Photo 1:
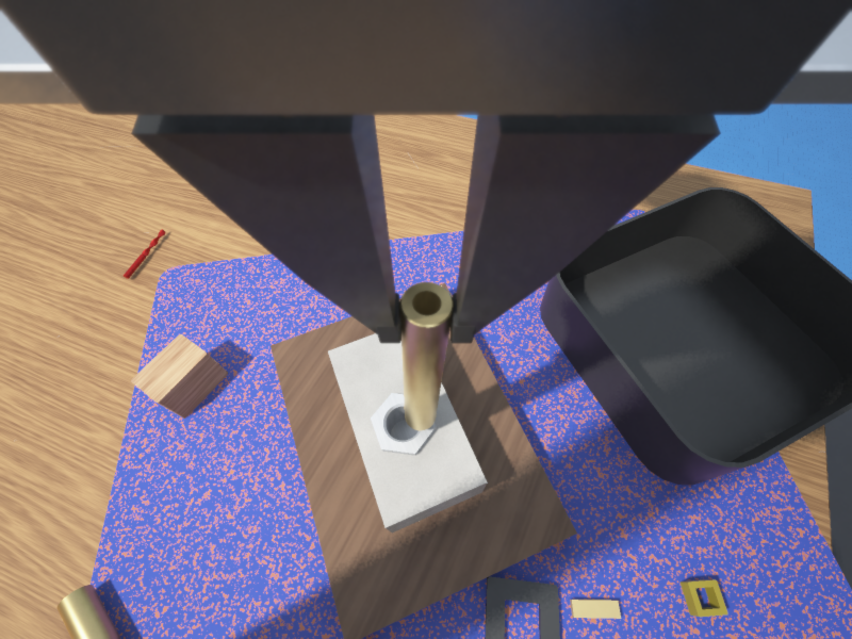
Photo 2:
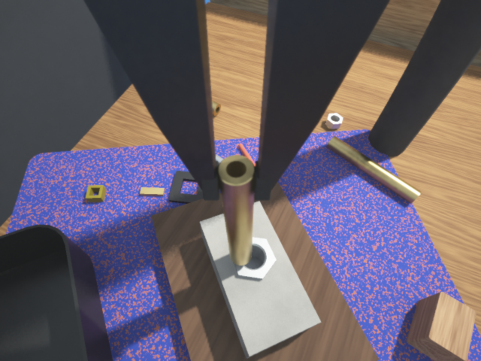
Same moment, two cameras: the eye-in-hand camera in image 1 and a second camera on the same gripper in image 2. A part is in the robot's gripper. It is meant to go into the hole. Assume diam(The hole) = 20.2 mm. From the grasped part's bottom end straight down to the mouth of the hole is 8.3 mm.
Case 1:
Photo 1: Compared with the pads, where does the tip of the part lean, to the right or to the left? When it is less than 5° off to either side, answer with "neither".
neither

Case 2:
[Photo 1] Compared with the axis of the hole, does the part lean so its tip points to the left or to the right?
Left

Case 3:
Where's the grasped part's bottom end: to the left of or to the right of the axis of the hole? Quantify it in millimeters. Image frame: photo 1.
Right, 10 mm

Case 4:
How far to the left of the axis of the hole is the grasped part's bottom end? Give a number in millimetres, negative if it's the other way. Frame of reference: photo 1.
-10

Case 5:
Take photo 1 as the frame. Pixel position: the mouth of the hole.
(403, 422)

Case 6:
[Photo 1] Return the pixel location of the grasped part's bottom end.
(420, 415)

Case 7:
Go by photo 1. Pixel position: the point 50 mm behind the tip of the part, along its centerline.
(422, 381)

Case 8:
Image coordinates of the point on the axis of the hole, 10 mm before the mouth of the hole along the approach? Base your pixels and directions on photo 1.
(401, 416)

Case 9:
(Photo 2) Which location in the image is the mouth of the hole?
(252, 256)

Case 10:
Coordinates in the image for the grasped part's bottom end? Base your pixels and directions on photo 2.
(240, 254)

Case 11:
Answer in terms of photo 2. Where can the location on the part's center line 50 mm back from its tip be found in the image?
(239, 228)

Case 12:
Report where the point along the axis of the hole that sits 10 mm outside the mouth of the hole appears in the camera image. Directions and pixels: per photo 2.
(253, 252)

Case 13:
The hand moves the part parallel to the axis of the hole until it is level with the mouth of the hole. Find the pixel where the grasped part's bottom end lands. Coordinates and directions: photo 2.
(240, 257)

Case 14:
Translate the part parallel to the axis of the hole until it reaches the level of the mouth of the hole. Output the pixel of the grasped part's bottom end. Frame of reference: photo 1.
(421, 419)

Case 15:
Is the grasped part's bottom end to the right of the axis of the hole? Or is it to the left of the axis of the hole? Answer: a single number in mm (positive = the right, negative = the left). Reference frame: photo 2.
-10

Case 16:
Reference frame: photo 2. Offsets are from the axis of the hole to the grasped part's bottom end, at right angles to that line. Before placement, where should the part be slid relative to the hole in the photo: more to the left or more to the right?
It should be slid more to the right.
